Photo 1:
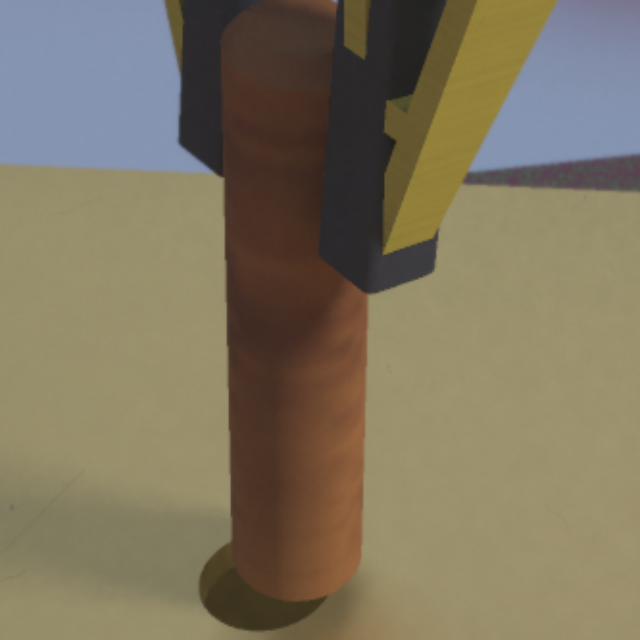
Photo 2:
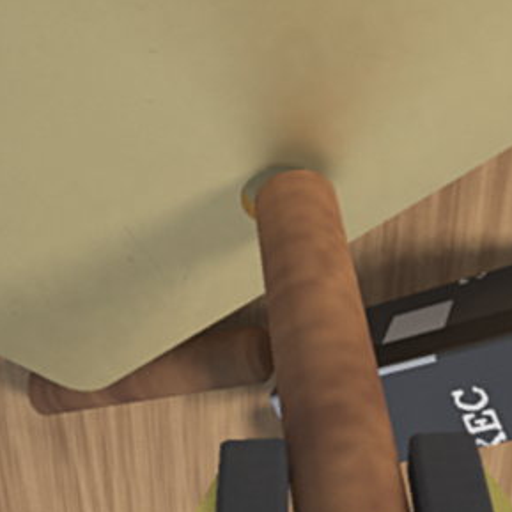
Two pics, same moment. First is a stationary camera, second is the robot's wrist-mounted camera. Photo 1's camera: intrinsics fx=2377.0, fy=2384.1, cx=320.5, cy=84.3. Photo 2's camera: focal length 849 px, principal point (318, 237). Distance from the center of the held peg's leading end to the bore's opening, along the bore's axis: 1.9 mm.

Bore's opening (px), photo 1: (266, 579)
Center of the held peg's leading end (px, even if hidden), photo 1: (296, 563)
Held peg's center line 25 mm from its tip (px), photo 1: (297, 395)
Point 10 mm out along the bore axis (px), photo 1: (254, 511)
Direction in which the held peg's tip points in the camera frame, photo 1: [-0.01, 0.79, 0.61]
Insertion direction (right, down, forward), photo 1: [0.11, 0.82, 0.56]
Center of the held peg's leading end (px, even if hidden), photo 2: (294, 194)
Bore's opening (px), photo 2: (283, 199)
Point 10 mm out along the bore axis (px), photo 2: (282, 242)
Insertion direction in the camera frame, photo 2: [-0.02, -0.73, 0.68]
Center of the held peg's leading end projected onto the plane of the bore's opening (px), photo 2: (294, 186)
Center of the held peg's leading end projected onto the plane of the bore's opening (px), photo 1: (298, 575)

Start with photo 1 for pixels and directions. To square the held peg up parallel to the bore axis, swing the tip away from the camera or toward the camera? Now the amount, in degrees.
4° toward

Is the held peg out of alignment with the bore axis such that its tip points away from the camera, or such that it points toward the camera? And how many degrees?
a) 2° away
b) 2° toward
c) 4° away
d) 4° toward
c

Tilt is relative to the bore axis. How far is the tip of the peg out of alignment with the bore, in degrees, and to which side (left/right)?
6 degrees, left
